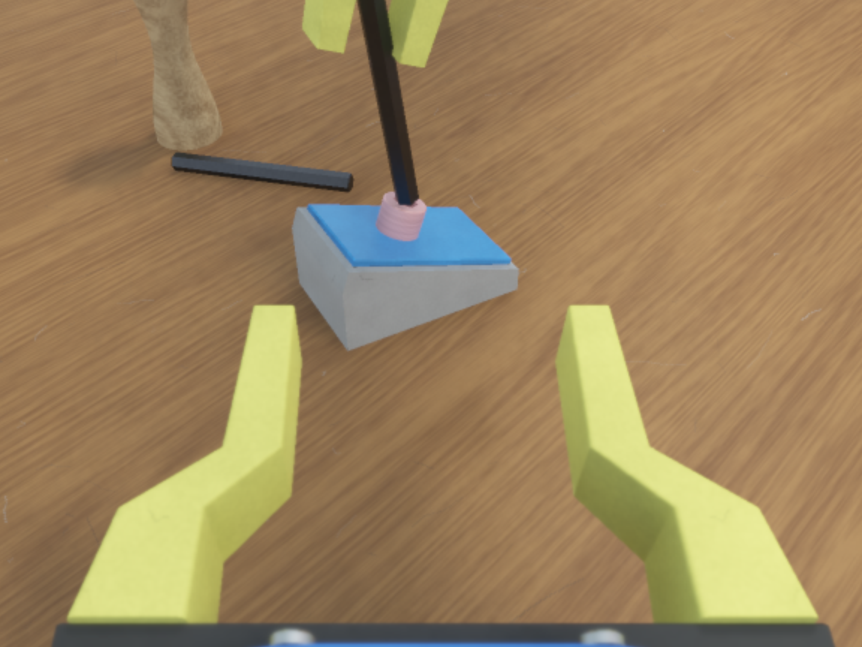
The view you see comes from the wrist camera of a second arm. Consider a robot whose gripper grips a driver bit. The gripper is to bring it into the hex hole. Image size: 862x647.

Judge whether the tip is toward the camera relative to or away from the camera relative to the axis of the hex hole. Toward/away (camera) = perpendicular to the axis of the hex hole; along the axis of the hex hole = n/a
toward
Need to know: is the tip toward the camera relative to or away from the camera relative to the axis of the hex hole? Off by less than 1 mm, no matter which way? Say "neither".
toward
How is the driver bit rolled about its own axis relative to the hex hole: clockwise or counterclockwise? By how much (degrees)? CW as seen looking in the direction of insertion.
Can't tell exactly from this view: probably between 16° clockwise and 13° counterclockwise. I'd look again from closer, or from another side.
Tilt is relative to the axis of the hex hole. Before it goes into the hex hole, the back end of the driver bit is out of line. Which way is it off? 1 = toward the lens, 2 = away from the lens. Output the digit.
1
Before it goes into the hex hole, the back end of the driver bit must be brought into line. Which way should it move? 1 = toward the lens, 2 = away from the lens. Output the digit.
2
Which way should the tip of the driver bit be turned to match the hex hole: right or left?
Left
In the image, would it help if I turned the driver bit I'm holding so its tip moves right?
No
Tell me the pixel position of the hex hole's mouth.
[405, 201]
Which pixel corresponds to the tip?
[407, 199]
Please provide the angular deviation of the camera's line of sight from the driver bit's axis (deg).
48°
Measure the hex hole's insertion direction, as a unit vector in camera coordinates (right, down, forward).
[-0.27, 0.80, 0.53]
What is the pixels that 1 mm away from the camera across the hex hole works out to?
1.4
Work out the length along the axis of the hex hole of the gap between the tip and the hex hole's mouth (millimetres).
3.2 mm
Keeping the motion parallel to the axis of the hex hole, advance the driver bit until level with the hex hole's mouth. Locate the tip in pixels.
[404, 209]
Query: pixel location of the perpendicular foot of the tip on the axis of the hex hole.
[408, 191]
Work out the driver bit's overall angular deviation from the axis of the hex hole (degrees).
30°
